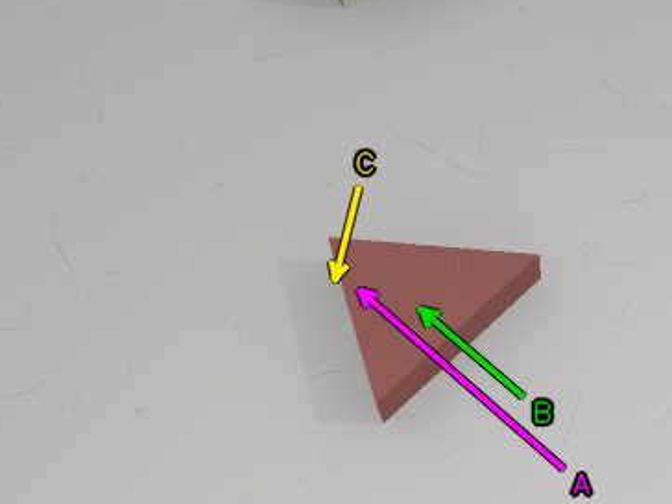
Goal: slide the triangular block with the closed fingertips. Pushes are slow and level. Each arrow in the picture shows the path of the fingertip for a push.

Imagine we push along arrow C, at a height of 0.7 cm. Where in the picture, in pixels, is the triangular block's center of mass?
(417, 306)

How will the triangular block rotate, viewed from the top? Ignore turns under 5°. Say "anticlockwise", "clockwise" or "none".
anticlockwise
